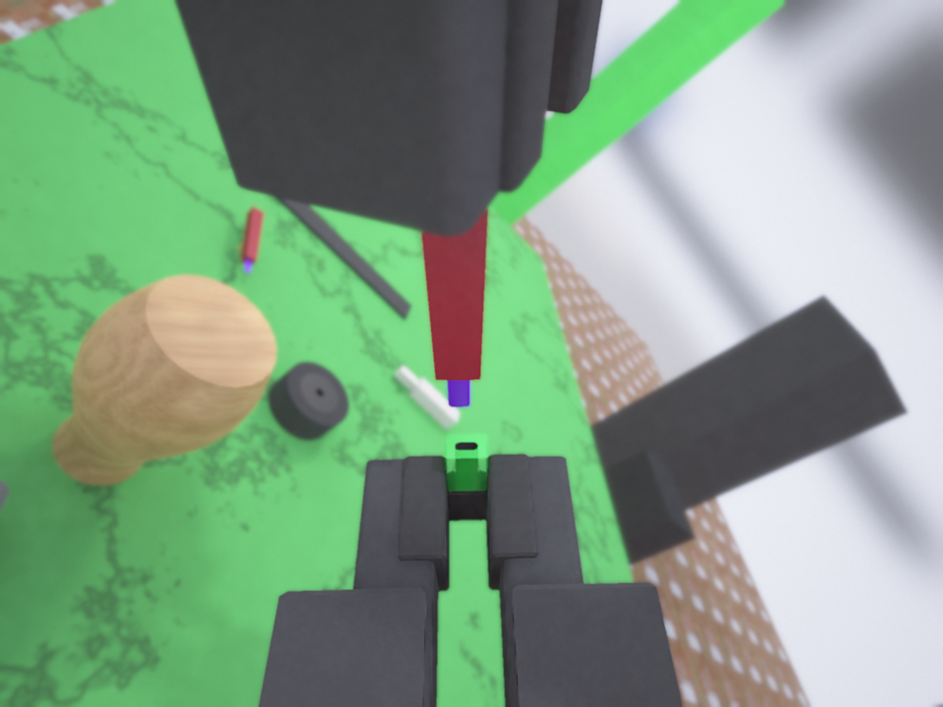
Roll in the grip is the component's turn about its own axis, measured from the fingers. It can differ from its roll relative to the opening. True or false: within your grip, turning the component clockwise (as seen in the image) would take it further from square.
False
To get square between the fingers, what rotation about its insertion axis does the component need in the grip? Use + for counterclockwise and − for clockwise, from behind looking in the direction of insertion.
-23.0°
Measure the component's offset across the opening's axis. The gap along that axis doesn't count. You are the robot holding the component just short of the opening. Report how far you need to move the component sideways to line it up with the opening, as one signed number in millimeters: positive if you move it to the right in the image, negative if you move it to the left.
+1.1 mm
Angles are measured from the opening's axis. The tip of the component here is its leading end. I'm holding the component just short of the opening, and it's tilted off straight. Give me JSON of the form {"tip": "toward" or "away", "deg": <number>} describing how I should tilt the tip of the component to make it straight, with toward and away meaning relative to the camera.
{"tip": "toward", "deg": 1.9}
